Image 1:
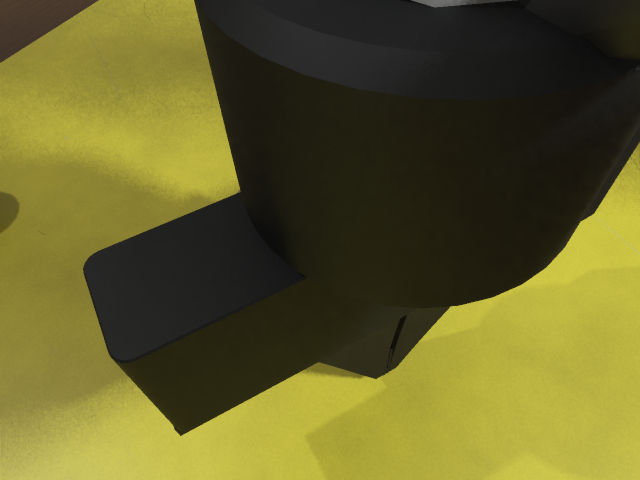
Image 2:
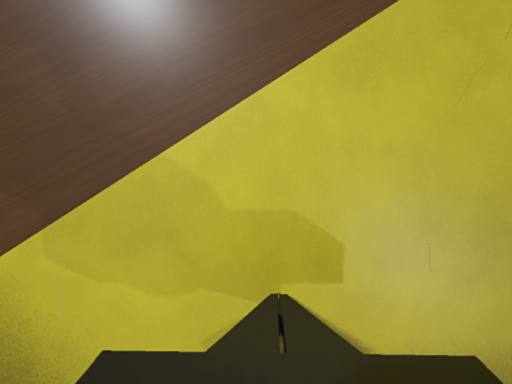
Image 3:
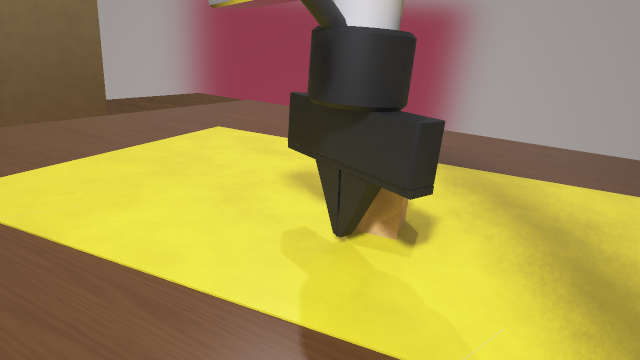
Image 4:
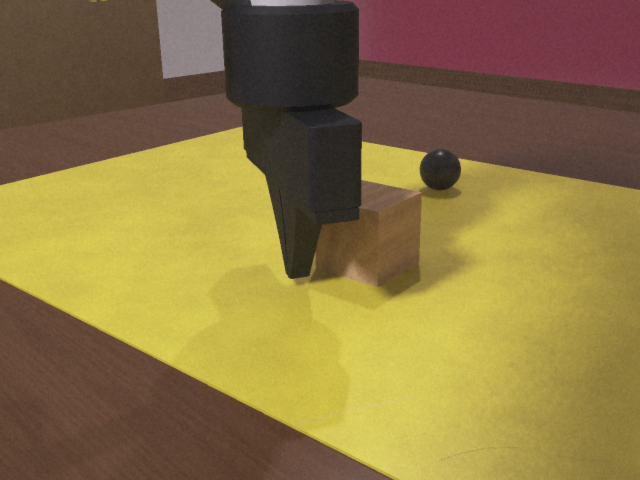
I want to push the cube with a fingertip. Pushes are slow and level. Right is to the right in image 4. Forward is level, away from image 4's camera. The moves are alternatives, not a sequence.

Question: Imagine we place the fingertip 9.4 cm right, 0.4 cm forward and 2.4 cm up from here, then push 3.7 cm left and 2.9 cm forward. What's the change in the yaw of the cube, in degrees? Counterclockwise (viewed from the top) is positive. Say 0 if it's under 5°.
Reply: 34

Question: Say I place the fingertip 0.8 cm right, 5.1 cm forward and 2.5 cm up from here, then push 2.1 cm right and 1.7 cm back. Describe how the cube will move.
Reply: It slides along with almost no turn.

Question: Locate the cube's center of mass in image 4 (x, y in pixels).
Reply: (368, 230)

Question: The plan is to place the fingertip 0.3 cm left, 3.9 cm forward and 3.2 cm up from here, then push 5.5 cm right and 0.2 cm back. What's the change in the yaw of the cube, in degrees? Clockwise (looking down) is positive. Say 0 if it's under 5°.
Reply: 33

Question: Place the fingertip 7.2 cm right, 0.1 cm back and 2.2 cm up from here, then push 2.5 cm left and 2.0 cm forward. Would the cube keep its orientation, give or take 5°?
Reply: Yes
